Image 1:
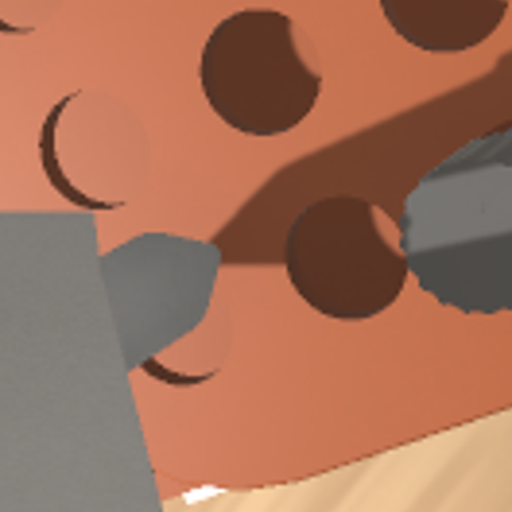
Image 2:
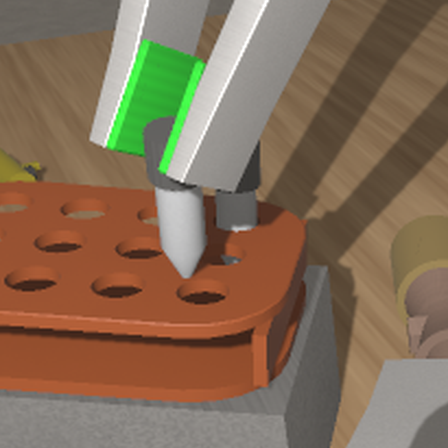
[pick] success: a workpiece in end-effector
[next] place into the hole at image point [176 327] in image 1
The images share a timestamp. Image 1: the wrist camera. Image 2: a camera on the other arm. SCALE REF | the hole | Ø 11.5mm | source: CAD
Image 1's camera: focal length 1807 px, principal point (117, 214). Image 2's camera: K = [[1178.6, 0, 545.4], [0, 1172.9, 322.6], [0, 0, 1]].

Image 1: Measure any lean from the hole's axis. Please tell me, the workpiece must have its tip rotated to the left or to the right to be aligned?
To the left.
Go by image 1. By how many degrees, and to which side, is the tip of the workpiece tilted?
8° to the right
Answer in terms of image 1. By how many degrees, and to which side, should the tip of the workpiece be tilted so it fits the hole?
8° to the left
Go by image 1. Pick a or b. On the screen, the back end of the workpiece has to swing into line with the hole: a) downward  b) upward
b
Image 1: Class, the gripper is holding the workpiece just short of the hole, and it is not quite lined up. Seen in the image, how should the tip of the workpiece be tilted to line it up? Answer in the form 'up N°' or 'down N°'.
down 5°
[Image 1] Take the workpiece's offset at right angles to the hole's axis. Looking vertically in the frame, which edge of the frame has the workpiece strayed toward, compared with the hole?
The top edge
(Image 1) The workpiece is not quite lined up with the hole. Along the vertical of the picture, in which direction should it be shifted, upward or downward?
Downward
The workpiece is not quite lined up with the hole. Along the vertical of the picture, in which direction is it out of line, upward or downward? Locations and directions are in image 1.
Upward
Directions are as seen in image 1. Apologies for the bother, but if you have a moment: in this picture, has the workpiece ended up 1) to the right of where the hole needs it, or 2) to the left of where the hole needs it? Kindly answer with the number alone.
1
